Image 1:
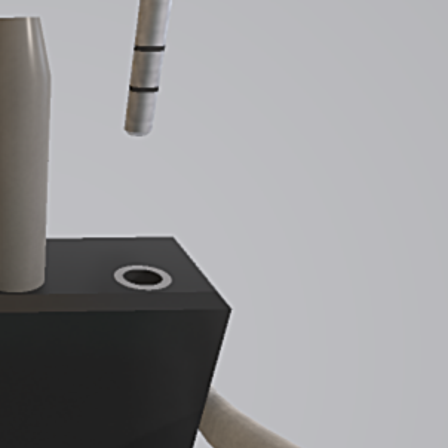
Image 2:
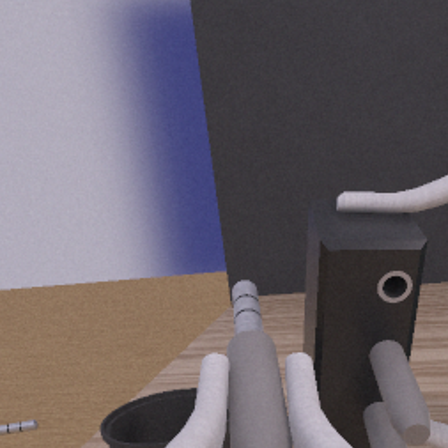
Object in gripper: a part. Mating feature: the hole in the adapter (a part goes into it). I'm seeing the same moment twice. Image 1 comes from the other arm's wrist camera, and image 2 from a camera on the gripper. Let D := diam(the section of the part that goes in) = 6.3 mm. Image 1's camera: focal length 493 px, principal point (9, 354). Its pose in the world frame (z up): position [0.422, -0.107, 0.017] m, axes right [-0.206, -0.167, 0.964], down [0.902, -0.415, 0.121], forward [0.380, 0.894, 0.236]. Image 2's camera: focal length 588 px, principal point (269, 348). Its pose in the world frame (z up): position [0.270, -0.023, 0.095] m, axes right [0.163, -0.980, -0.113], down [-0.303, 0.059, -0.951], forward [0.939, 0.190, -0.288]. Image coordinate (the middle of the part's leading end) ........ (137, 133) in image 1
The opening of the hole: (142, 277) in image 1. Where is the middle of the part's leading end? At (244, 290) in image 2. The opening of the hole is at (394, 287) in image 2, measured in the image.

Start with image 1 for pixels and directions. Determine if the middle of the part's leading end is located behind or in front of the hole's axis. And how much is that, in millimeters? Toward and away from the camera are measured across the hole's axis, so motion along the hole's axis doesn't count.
42.7 mm behind

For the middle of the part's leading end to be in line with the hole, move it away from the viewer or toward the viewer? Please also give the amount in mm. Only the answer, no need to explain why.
42.7 mm toward
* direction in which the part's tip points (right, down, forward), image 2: [-0.08, -0.51, 0.86]
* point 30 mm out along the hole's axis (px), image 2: (420, 339)
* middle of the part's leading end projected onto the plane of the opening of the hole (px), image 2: (245, 265)
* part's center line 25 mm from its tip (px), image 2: (249, 339)
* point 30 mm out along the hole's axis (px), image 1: (172, 85)

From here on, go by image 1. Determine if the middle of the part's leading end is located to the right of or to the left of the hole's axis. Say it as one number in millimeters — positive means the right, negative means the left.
-4.9

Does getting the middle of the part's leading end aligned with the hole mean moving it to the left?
no
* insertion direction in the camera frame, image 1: [0.01, 0.83, 0.56]

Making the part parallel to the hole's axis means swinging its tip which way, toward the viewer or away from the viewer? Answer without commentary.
toward

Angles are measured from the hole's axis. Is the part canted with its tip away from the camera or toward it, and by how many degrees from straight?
Tip away from the camera, 3°
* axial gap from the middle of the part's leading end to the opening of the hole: 16.1 mm
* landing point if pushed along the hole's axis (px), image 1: (128, 203)

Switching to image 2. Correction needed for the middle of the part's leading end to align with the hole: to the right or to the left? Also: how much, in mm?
39.1 mm right

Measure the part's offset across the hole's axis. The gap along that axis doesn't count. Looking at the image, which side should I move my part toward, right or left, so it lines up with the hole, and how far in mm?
Right, 39.1 mm
